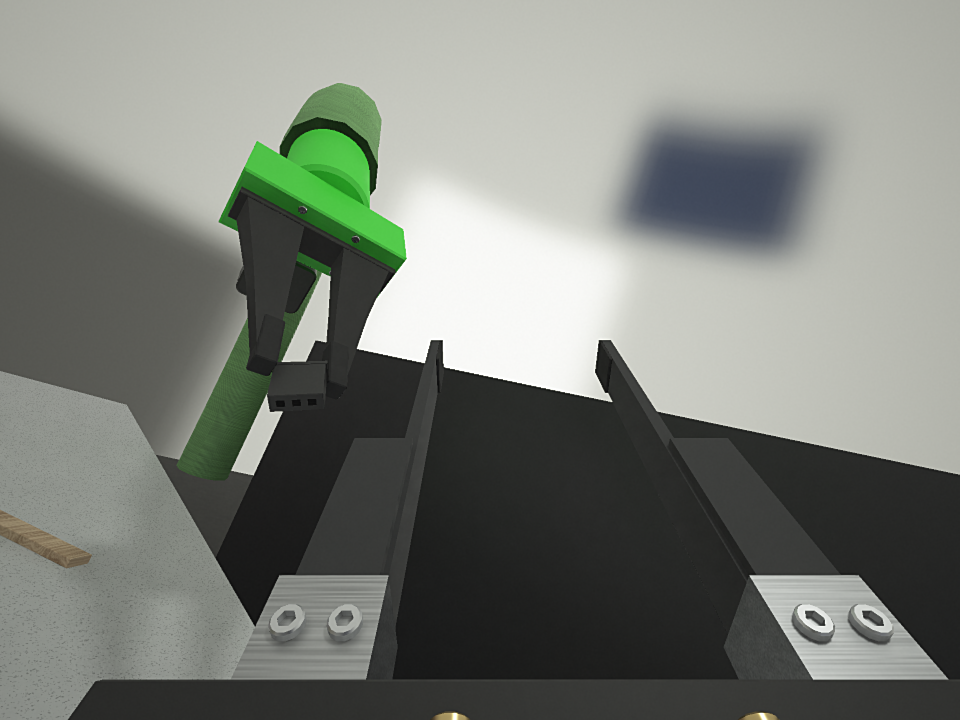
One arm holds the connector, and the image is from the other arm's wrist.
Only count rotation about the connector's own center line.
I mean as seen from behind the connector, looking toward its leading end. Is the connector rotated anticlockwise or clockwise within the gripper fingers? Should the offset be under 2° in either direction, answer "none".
clockwise
